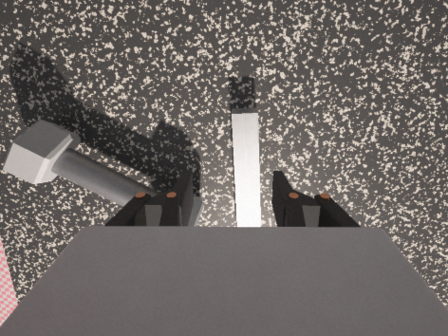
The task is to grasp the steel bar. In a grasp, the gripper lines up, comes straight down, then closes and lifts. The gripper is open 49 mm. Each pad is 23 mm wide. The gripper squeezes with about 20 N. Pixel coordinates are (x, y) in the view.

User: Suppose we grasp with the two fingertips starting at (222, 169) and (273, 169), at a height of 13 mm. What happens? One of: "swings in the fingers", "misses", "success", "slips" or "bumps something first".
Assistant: success
